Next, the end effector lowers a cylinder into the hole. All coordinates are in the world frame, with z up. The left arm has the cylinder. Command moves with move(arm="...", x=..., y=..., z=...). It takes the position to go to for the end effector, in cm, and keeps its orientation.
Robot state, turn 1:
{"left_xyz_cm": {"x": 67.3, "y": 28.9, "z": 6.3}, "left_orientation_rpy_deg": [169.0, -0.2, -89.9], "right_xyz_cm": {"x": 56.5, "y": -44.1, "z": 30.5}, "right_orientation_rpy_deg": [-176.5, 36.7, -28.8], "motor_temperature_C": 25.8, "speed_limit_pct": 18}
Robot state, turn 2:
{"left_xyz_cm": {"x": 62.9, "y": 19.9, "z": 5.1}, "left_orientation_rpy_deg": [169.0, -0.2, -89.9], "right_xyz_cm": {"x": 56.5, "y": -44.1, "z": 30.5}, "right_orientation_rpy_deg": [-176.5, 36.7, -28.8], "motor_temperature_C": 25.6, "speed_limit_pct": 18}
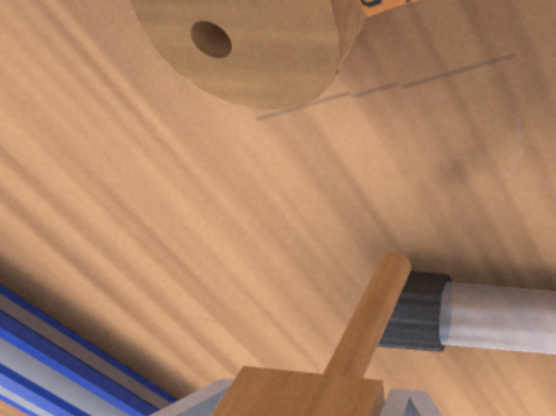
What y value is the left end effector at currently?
19.9 cm
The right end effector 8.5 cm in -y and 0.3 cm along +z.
move(arm="right", x=56.5, y=-52.6, z=30.8)
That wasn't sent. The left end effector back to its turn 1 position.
move(arm="left", x=67.3, y=28.9, z=6.3)
